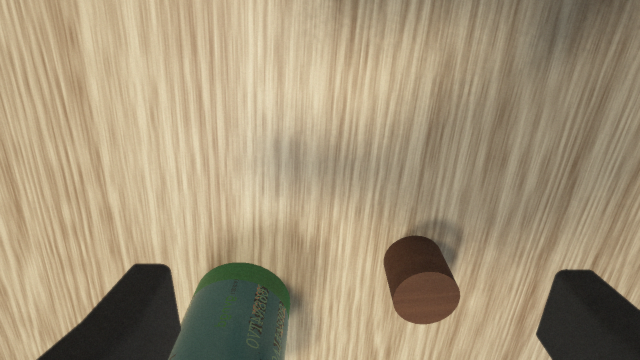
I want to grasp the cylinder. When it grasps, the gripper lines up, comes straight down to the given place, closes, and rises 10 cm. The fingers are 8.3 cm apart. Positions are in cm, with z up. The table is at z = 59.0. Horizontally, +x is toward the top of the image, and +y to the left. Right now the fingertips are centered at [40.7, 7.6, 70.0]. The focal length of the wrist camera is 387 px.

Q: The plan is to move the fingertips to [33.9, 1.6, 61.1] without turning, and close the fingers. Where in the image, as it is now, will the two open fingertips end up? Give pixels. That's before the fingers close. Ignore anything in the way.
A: [375, 284] and [539, 286]

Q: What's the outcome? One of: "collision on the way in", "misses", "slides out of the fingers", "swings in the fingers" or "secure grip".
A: secure grip
